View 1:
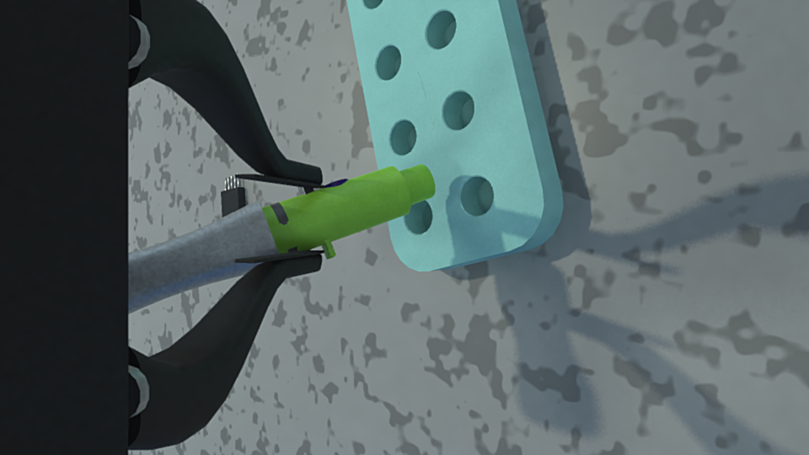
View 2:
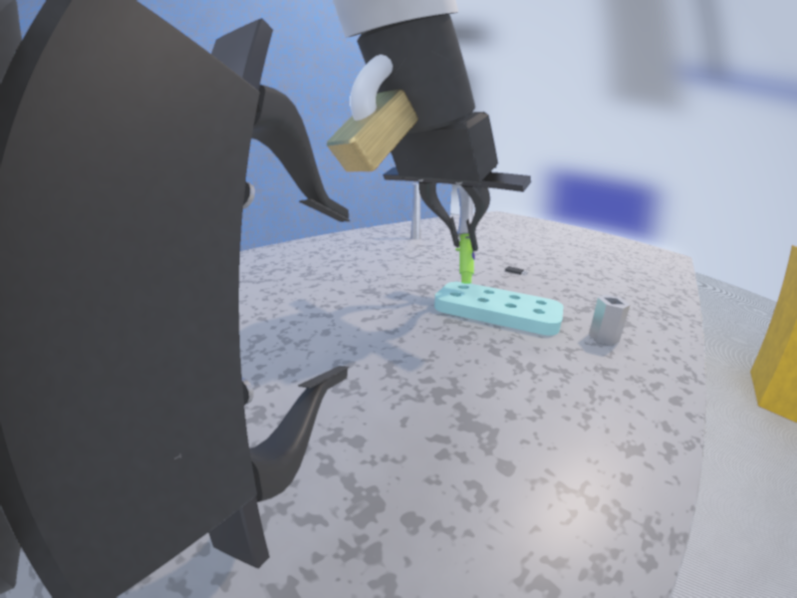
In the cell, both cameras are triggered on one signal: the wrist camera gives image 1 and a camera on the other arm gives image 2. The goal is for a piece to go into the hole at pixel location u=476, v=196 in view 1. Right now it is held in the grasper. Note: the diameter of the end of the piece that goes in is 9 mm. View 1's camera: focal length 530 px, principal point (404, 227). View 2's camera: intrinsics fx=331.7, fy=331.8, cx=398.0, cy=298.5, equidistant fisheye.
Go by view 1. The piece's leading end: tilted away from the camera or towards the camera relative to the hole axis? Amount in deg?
24° towards
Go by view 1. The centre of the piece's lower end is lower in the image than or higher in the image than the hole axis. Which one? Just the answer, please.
higher
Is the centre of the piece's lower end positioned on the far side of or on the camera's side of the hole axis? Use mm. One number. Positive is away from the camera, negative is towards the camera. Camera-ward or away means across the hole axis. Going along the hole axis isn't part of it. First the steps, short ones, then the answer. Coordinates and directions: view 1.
View 1: leading end at (426, 180), hole at (476, 196)
View 2: leading end at (466, 282), hole at (456, 294)
Let g be the gap along the axis, d the offset away from view 1's camera, and s the offset downward in view 1
s ≈ -2.9 mm
In view 1 it looks 12.7 mm out along the axis: 0.56 g + 0.83 d + 0.02 s = 12.7
In view 2 it looks 10.2 mm out along the axis: 0.93 g + 0.29 d + 0.23 s = 10.2
Solving: g = 8.7 mm, d = 9.5 mm
=> 9.5
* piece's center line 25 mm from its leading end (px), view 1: (335, 211)
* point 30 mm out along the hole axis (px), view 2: (458, 259)
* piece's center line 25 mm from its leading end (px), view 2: (466, 254)
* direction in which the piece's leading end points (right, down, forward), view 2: [-0.06, 0.99, -0.16]
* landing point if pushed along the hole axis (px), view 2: (465, 292)
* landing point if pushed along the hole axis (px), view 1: (447, 182)
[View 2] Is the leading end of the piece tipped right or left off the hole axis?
right
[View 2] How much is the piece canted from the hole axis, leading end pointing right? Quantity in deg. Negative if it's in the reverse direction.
4
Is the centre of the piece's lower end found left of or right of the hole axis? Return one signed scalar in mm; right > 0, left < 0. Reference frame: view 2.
8.0
